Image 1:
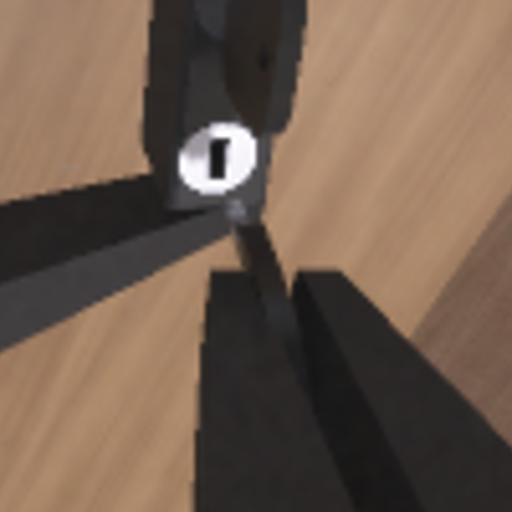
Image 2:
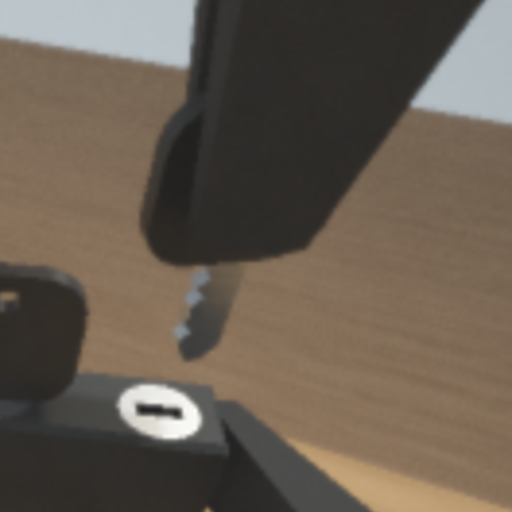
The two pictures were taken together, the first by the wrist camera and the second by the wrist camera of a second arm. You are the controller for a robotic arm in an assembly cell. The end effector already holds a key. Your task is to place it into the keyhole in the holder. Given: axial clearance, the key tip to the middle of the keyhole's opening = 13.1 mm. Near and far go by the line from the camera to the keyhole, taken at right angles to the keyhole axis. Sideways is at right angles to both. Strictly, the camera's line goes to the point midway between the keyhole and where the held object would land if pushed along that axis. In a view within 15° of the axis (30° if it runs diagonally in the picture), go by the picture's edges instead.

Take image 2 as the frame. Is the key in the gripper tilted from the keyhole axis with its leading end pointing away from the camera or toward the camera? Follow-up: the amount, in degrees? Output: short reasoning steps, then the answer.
If it were straight, the key would be seen about 54° from end-on
It's seen about 49° from end-on
Its back end leans 54 - 49 = 5° toward the camera, so its leading end points away from the camera
So: Away, 5°
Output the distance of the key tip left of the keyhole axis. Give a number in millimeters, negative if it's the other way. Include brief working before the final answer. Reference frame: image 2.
Leading end at (187,355), keyhole at (158,411)
Gap along the axis ≈ 13.1 mm
Pushed straight in, it lands at (167,415)
Its miss has a component of 9.6 px right
Scale that way ≈ 6.27 px/mm
Offset = 9.6 / 6.27 = 1.5 mm
So: -1.5
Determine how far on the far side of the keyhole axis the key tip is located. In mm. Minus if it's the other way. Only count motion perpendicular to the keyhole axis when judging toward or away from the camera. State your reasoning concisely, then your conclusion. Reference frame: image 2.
Image 2: leading end at (187,355), keyhole at (158,411)
Image 1: leading end at (232,207), keyhole at (218,158)
Let g be the gap along the axis, d the offset away from image 2's camera, and s the offset to the right in image 2
s ≈ 1.5 mm
In image 2 it looks 9.8 mm out along the axis: 0.77 g + 0.64 d = 9.8
In image 1 it looks -1.3 mm across the axis (right is positive): 0.7 d - 0.71 s = -1.3
Solving: g = 13.0 mm, d = -0.3 mm
So: -0.3
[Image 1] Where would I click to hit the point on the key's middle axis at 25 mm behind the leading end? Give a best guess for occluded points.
(263,297)
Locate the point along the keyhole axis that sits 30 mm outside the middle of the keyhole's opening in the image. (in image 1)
(267,259)
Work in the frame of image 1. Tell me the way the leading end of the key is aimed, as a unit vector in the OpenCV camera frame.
[0.00, -0.55, 0.84]
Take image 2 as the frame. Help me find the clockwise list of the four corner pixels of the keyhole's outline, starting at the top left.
(134,402), (182,407), (184,420), (135,414)
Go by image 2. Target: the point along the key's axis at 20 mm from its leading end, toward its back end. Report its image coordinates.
(221,255)
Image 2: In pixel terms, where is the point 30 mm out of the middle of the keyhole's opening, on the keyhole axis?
(207,263)
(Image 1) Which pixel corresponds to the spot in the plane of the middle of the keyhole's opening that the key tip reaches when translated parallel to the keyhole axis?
(212,165)
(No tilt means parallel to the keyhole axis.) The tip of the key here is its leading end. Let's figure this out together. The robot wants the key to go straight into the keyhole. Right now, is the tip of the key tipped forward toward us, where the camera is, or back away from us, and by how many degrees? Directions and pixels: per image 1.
Back away from us, 3 degrees.
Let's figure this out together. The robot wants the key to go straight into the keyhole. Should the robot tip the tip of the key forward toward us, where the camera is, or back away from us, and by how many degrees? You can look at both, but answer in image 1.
Forward toward us, 3 degrees.
